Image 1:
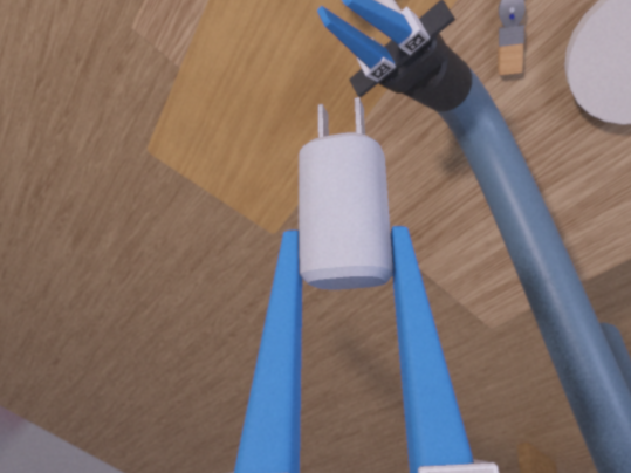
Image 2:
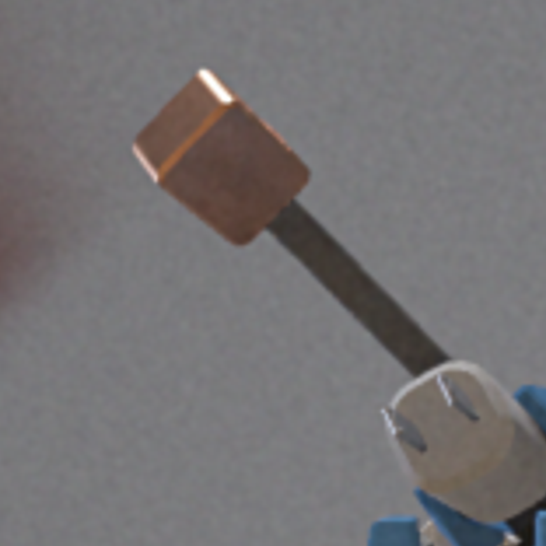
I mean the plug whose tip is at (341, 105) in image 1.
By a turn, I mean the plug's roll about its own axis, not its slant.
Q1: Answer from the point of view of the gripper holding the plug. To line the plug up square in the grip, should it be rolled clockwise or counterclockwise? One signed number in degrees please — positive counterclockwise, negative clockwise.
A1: -15
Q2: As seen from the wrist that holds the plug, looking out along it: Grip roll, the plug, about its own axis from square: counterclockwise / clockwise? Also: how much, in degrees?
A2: counterclockwise, 15°
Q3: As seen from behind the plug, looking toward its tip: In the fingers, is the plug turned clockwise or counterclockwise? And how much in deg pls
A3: counterclockwise, 15°
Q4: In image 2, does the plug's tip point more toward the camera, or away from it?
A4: toward
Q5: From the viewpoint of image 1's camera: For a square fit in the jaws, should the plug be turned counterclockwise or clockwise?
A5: clockwise
